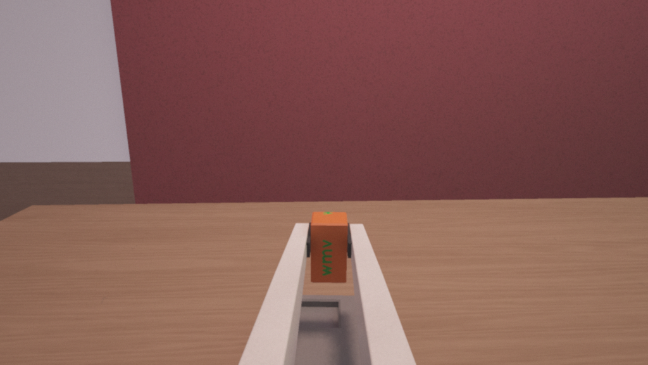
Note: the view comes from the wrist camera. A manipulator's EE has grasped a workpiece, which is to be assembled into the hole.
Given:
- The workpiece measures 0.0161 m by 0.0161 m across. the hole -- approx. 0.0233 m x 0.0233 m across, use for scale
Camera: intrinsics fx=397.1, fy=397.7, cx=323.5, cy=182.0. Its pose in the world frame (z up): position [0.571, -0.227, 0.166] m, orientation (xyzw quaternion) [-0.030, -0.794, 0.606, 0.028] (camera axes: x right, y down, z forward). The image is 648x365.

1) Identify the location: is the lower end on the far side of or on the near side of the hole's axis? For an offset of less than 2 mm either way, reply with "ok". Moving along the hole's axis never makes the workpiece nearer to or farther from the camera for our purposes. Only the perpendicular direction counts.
near side
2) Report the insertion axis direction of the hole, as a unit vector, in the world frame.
[0.00, 0.00, -1.00]
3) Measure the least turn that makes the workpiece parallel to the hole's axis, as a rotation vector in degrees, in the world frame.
[0, 0, 0]
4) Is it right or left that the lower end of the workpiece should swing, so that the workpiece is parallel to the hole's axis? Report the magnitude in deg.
0.1° right
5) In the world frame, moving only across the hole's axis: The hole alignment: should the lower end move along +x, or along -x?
+x
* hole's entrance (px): [316, 312]
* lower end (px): [328, 274]
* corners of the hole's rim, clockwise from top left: [295, 299], [338, 300], [339, 326], [290, 326]
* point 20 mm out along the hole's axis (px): [316, 276]
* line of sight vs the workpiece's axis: 61.7°
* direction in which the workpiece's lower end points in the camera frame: [-0.01, 0.96, 0.26]
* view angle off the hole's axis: 56.6°
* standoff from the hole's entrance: 25.5 mm
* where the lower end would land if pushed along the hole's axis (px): [328, 322]
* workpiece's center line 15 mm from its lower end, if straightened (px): [328, 245]
